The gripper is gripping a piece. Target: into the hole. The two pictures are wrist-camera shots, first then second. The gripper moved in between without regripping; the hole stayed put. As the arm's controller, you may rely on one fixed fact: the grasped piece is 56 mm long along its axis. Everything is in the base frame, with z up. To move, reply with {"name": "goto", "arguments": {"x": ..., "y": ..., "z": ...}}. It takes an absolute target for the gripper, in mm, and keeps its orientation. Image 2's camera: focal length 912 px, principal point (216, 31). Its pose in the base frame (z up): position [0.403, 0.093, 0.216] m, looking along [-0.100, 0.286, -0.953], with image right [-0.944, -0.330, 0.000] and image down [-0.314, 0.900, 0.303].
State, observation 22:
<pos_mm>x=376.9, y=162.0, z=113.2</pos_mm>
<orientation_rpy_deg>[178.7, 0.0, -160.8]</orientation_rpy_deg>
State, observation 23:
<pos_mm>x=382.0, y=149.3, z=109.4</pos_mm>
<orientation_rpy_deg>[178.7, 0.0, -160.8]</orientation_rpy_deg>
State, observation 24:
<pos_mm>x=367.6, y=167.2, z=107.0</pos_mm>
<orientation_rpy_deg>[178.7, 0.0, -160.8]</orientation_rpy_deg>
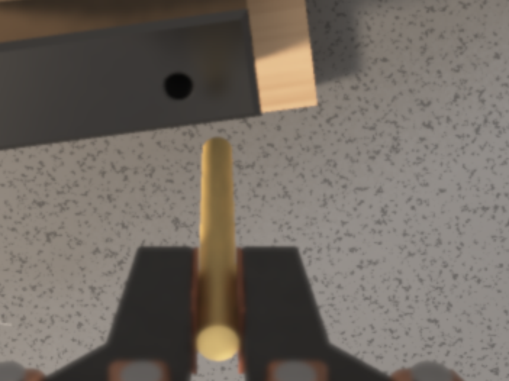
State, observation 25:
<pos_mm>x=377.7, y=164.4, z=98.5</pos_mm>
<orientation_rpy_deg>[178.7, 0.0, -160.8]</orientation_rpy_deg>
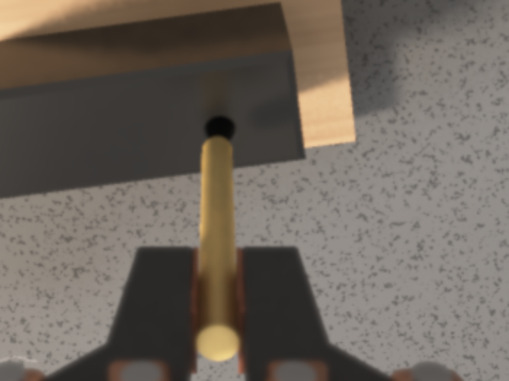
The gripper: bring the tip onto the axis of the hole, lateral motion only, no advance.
{"name": "goto", "arguments": {"x": 377.2, "y": 163.9, "z": 98.5}}
